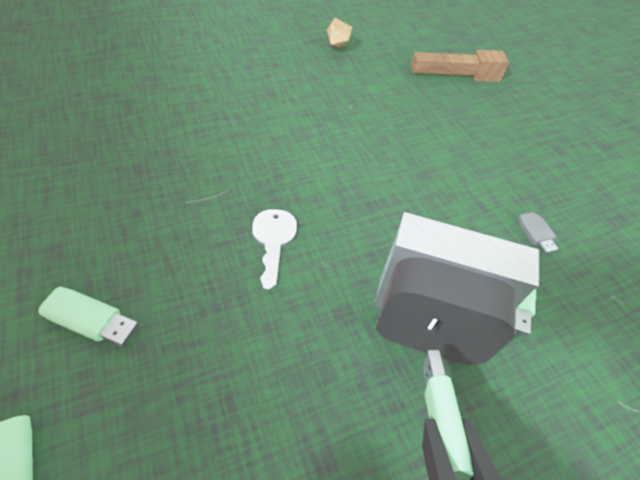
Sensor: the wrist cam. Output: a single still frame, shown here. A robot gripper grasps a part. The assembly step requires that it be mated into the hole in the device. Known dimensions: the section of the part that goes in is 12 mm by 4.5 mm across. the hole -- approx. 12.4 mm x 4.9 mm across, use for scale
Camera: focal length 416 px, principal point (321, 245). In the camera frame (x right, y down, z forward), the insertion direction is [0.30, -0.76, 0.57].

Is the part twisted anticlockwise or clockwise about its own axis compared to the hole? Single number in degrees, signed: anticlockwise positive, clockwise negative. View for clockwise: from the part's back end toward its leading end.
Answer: 5.9

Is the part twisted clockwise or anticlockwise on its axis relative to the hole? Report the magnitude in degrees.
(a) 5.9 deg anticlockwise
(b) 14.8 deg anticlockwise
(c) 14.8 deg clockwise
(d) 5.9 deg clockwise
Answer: a

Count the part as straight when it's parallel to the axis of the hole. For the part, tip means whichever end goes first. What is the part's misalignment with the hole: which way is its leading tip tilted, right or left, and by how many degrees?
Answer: Left, 18.5 degrees

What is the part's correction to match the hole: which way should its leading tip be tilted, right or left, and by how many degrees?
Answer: Right, 18.5 degrees

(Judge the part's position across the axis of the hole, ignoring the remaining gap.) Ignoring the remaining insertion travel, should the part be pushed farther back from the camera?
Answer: Yes.

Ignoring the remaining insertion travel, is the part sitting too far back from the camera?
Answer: No.

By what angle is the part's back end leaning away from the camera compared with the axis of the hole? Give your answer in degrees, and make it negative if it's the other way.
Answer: -9.4

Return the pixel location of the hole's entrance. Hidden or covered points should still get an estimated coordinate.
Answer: (434, 326)

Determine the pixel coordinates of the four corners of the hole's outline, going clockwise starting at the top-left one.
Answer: (432, 318), (444, 322), (435, 334), (424, 330)

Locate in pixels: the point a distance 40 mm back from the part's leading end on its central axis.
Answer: (454, 463)

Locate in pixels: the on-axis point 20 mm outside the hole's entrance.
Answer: (427, 369)

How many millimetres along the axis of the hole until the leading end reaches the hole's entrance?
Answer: 16.3 mm

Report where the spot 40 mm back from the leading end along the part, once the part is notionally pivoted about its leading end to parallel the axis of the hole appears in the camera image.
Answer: (414, 464)

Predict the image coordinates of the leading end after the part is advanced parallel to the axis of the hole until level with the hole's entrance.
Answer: (436, 323)

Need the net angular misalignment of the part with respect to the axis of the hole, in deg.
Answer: 20.6 deg
